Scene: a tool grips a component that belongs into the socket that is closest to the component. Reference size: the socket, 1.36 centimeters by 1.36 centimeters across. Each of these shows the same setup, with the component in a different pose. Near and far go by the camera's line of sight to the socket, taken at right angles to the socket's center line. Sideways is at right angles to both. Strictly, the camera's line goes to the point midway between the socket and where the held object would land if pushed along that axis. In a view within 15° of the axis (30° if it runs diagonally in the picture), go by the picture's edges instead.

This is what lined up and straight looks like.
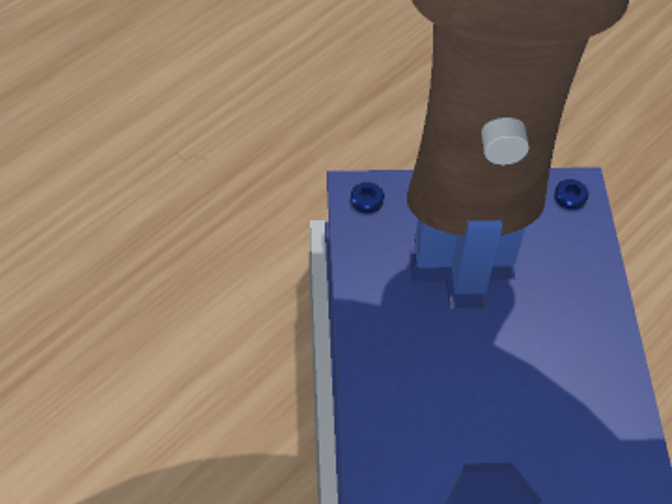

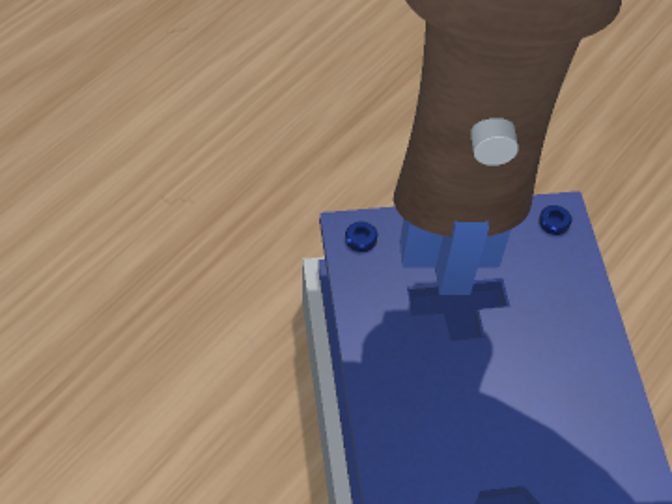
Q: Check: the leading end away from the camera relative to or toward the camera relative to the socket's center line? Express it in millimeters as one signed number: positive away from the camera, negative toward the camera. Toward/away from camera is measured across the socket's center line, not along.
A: -1
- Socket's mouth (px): (458, 296)
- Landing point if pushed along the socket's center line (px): (440, 298)

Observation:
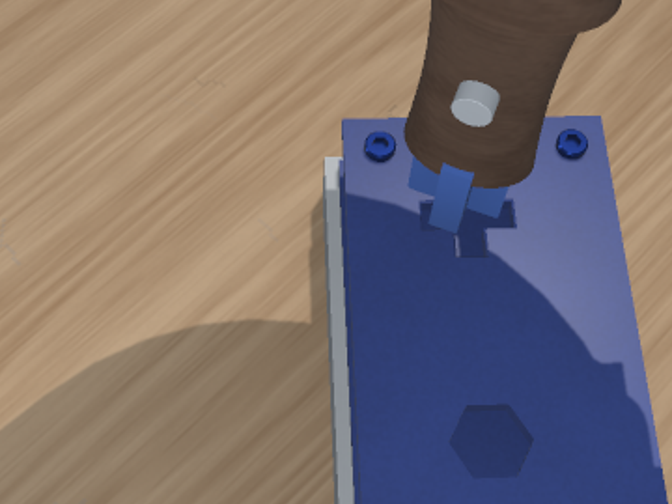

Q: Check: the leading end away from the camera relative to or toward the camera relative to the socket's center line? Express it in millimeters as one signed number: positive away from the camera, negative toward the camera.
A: -2
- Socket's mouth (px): (467, 214)
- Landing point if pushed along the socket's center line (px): (448, 221)

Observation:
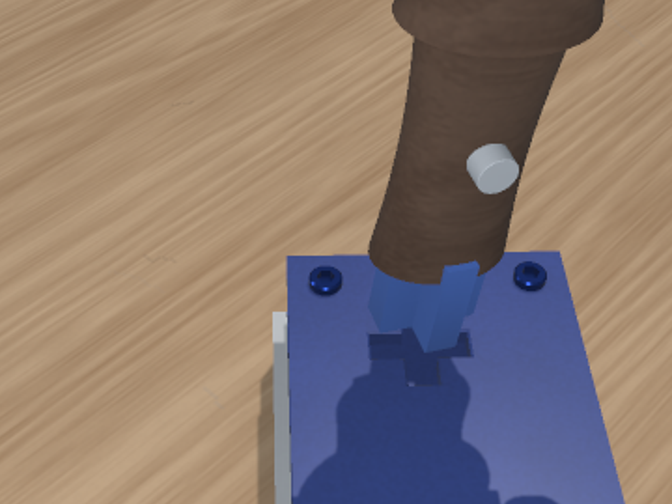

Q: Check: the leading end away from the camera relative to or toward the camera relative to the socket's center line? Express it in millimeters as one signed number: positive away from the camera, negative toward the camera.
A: -2
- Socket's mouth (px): (420, 344)
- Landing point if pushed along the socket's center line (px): (415, 356)

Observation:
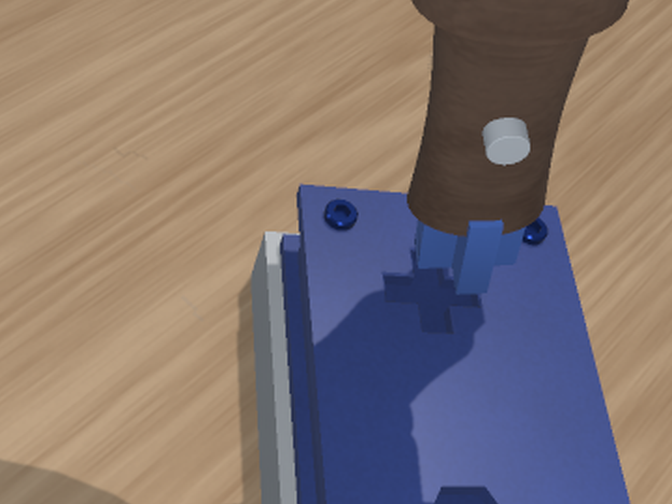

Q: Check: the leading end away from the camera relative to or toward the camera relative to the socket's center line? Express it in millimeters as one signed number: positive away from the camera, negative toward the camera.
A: 2
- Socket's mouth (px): (432, 289)
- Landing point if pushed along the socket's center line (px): (446, 286)

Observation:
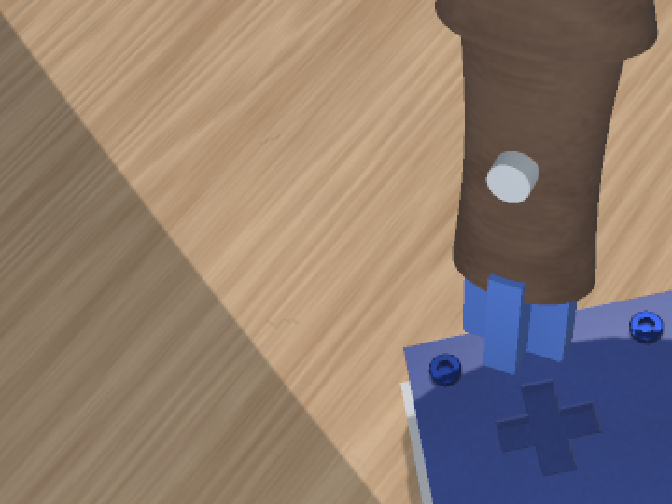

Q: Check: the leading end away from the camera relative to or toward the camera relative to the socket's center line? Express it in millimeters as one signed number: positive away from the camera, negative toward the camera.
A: 4
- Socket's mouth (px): (548, 425)
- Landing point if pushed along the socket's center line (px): (525, 402)
